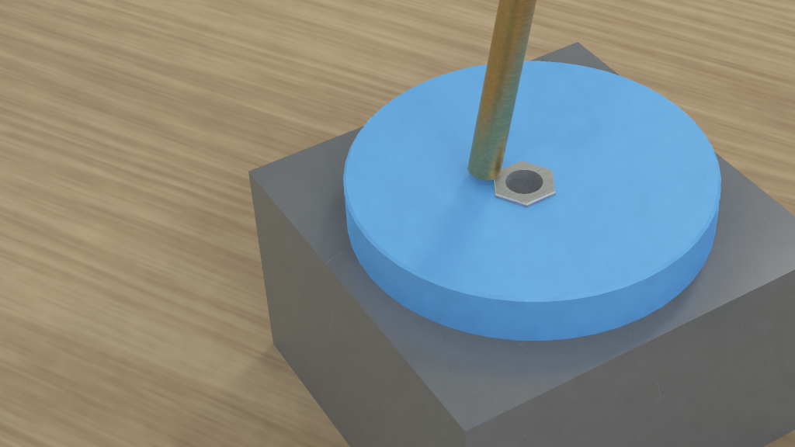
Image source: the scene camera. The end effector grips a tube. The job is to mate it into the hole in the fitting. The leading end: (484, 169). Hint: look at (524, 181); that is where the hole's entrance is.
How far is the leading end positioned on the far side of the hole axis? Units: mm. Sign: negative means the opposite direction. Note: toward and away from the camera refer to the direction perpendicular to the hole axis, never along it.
3.8
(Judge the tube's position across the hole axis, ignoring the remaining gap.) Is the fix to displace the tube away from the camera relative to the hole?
No
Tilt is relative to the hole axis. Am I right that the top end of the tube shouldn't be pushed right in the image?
Yes
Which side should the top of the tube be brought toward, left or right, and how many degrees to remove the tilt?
Left, 9.2°
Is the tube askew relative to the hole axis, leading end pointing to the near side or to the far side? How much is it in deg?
1.3° to the near side
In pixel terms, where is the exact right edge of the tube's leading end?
(500, 171)
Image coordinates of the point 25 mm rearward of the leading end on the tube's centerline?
(497, 104)
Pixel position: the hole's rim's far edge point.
(524, 169)
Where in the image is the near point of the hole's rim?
(524, 193)
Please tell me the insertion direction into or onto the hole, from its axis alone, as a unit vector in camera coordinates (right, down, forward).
[0.04, 0.75, 0.66]
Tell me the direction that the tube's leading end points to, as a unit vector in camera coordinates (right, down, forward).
[-0.12, 0.75, 0.65]
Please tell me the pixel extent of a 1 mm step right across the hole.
3.3
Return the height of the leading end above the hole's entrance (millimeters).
1.6
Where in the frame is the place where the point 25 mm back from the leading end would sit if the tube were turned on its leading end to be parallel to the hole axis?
(483, 104)
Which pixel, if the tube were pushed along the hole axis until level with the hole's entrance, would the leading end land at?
(484, 173)
